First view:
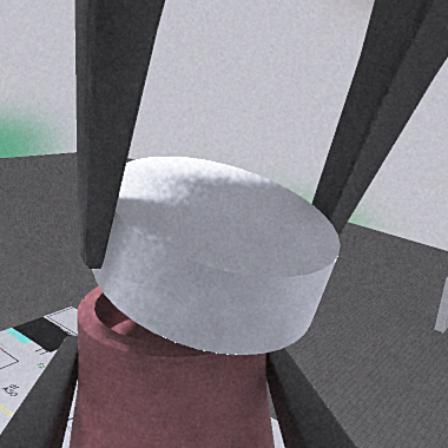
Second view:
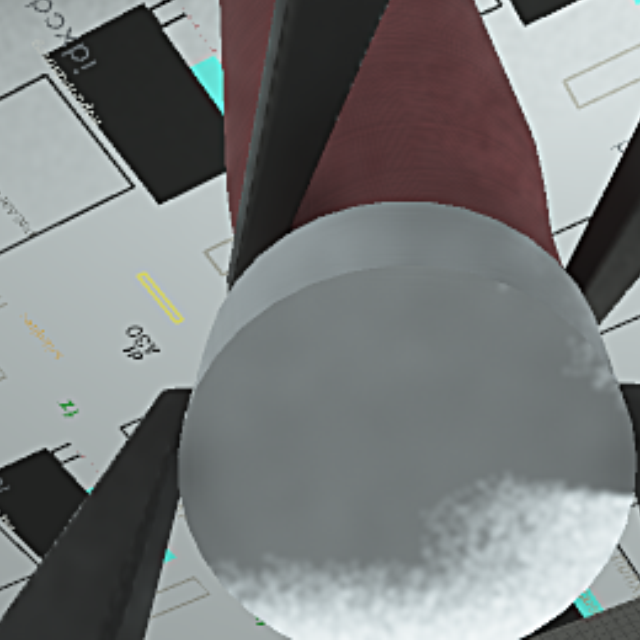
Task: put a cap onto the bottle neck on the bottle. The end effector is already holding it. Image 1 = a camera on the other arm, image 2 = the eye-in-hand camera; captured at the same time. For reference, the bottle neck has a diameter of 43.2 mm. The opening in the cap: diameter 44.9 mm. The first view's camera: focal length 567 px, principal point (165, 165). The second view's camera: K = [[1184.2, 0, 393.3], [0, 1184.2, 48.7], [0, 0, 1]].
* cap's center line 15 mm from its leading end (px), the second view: (406, 462)

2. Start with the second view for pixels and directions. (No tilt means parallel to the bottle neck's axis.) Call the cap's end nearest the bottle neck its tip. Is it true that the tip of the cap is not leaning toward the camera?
Yes

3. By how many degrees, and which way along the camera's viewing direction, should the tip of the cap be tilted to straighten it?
16° toward the camera
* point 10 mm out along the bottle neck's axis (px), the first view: (172, 262)
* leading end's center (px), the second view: (404, 388)
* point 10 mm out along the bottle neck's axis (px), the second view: (441, 431)
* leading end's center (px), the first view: (202, 275)

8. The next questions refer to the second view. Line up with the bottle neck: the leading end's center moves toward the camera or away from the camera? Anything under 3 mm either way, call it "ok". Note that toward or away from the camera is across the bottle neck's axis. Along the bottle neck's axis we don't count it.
away

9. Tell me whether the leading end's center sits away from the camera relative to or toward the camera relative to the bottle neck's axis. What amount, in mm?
toward, 7 mm
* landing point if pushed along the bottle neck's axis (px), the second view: (394, 337)

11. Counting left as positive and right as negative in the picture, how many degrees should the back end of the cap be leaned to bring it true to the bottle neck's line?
-5°
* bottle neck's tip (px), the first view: (172, 303)
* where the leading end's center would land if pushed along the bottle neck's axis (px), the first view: (201, 312)
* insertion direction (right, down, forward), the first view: [0.00, 0.98, 0.20]
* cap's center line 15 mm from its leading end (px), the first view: (219, 216)
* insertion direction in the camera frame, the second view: [-0.14, -0.50, 0.85]
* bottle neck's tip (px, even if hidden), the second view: (427, 371)
